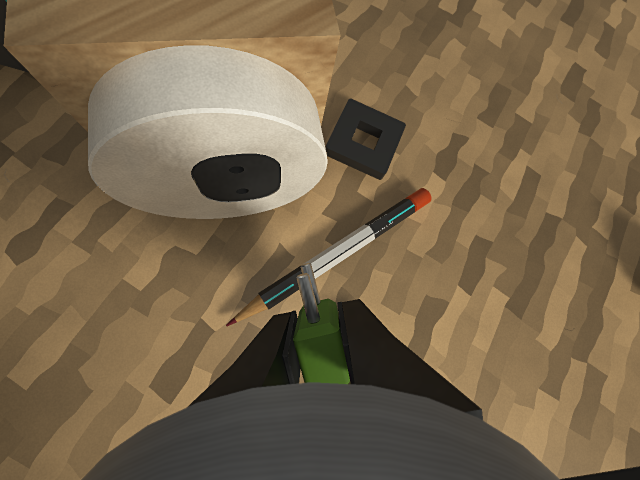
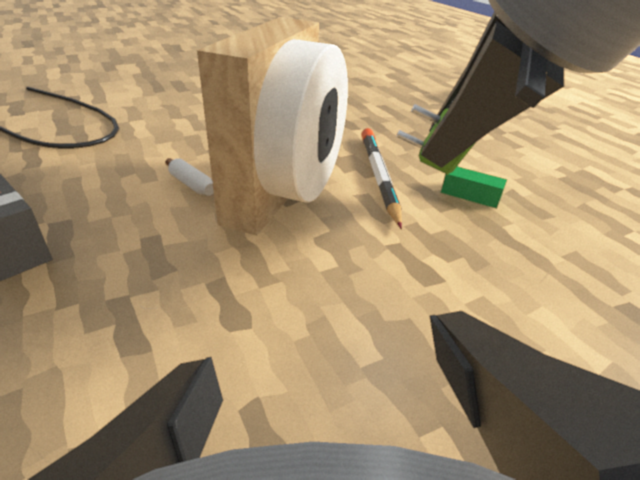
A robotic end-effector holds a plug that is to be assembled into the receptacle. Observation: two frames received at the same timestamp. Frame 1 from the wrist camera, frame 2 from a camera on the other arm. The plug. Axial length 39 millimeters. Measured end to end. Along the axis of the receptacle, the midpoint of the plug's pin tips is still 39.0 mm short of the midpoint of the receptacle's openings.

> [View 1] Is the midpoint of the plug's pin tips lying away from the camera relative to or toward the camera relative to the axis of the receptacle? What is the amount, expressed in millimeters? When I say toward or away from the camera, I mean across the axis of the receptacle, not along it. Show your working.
View 1: tip at (304, 269), receptacle at (239, 181)
View 2: tip at (404, 120), receptacle at (328, 126)
Let g be the gap along the axis, d the offset away from view 1's camera, and s the offset to the right in view 1
s ≈ 18.9 mm
In view 1 it looks 32.9 mm out along the axis: 0.9 g + 0.44 d - 0.04 s = 32.9
In view 2 it looks -10.9 mm across the axis (down is positive): 0.91 d - 0.42 s = -10.9
Solving: g = 39.0 mm, d = -3.3 mm
So: 3.3 mm toward
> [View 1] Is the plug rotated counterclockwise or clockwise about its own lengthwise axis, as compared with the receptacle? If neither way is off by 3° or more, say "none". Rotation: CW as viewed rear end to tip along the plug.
Counterclockwise
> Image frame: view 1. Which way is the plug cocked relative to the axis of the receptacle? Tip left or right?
Left
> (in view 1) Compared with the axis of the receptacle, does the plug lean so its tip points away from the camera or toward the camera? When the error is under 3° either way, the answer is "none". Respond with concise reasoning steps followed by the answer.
If it were straight, the plug would be seen about 81° from end-on
It's seen about 100° from end-on
Its rear end leans 100 - 81 = 19° away from the camera, so its tip points toward the camera
So: Toward
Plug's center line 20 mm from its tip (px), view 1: (317, 320)
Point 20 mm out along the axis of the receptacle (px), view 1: (245, 229)
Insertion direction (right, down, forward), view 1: [-0.18, -0.95, 0.24]
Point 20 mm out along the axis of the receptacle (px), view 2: (362, 132)
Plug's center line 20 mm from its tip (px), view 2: (436, 136)
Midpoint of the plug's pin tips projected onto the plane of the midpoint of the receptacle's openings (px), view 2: (339, 108)
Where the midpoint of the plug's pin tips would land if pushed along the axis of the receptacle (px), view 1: (287, 171)
